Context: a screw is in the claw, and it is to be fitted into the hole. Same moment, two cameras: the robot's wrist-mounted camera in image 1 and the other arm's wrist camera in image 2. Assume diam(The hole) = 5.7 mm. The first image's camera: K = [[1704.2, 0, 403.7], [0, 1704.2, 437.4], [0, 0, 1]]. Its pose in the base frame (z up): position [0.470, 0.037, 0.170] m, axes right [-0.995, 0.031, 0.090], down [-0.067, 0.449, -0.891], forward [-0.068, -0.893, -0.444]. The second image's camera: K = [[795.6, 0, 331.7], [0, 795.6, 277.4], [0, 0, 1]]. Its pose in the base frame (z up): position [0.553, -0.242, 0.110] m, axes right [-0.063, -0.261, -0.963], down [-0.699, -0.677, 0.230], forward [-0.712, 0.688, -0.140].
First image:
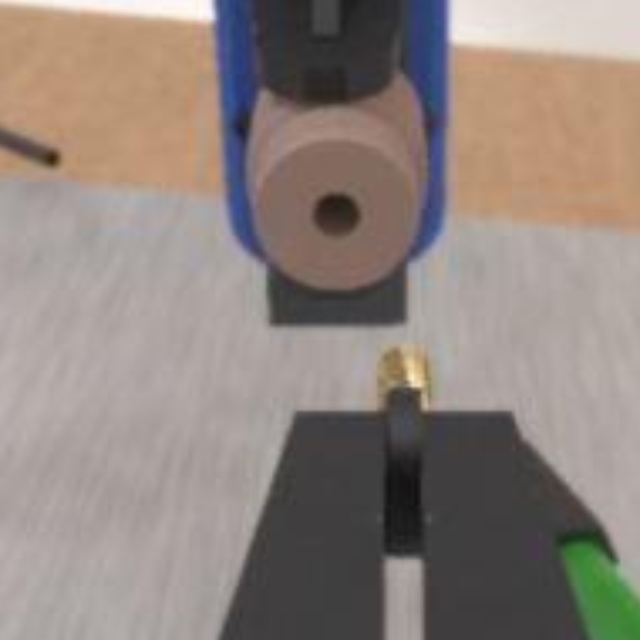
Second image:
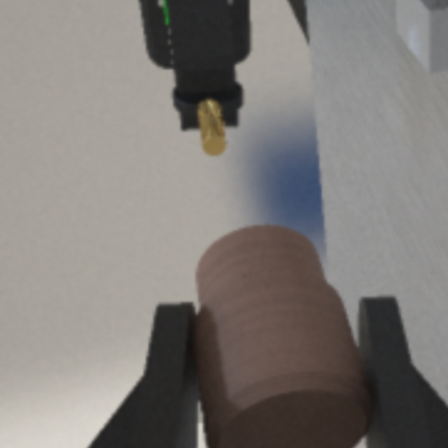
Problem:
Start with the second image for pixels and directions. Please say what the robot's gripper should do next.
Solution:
Swing the screw's rear end 2° to the left, pivoting on its leading end. Shift the screw 3.4 mm to the right and 6.5 mm nearer to the camera. Then push it straight in.
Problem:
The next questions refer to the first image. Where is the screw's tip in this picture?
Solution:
(404, 366)
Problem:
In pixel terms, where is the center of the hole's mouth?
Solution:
(336, 215)
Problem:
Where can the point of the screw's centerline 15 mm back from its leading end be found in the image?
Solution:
(404, 452)
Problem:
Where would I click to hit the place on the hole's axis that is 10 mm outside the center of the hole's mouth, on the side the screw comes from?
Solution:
(335, 249)
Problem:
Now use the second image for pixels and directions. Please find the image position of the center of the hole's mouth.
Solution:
(258, 270)
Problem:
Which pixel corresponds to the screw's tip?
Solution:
(214, 146)
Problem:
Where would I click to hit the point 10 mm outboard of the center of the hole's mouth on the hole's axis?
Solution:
(249, 229)
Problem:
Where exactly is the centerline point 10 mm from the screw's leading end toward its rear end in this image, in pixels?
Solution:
(210, 118)
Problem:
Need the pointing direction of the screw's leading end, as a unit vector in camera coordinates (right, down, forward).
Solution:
[0.17, 0.71, -0.68]
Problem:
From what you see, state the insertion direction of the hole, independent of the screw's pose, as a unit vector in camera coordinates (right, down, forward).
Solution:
[0.21, 0.69, -0.69]
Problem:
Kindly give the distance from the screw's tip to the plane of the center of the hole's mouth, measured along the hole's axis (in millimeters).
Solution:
44.1 mm
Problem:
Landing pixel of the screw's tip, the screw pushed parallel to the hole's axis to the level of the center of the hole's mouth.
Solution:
(242, 303)
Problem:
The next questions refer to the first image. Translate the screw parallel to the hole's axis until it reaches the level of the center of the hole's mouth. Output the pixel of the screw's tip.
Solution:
(394, 192)
